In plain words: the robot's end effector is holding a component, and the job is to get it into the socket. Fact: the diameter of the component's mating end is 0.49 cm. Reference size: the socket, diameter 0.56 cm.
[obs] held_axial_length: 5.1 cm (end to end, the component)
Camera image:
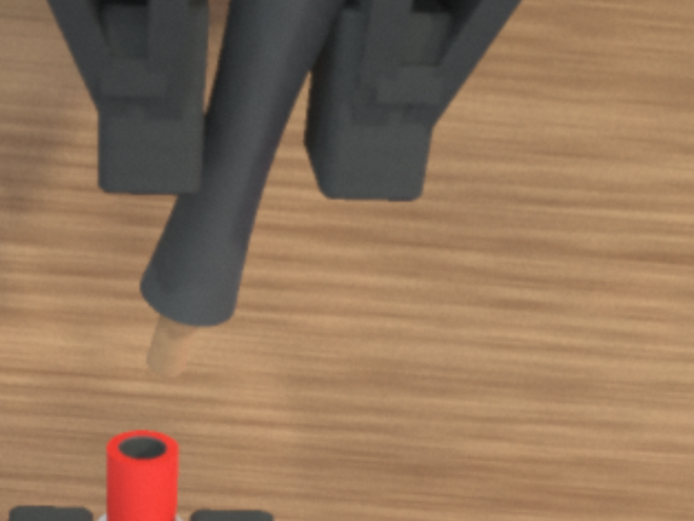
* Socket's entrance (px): (142, 447)
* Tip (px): (164, 364)
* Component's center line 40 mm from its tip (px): (263, 63)
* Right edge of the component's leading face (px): (184, 368)
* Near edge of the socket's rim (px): (142, 459)
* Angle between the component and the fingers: 15°
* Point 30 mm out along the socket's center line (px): (147, 206)
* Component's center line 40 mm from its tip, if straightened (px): (175, 23)
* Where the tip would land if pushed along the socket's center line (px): (163, 421)

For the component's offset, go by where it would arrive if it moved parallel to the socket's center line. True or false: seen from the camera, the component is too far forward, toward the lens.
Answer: False

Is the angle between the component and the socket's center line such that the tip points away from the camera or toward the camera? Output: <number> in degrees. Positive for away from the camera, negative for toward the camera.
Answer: 14

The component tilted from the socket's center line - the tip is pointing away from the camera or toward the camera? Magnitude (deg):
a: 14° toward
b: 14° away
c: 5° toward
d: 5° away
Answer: b
